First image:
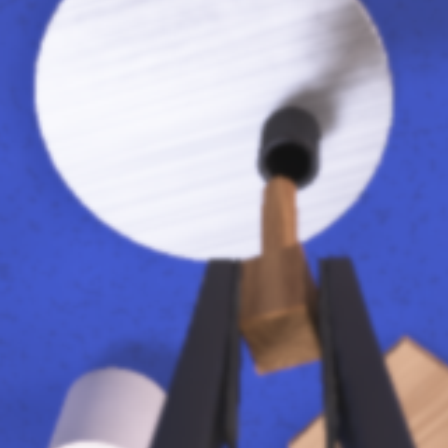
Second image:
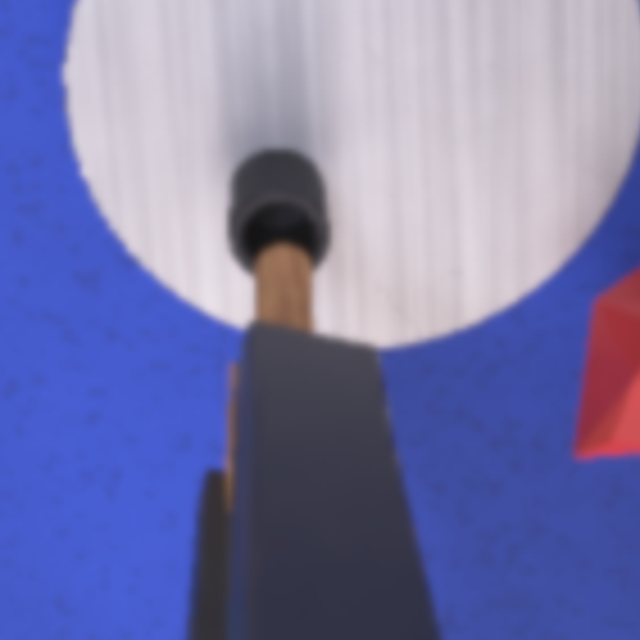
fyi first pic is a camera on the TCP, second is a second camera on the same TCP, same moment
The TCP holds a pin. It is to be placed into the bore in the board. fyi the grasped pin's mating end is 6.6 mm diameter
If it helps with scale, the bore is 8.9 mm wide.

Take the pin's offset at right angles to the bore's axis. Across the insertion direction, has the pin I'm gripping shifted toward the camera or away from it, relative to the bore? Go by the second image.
It has shifted toward the camera.

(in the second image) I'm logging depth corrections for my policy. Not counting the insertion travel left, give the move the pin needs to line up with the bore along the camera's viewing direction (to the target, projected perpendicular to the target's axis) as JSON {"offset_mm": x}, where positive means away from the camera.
{"offset_mm": 1}

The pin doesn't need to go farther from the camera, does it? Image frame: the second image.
Yes, it does.
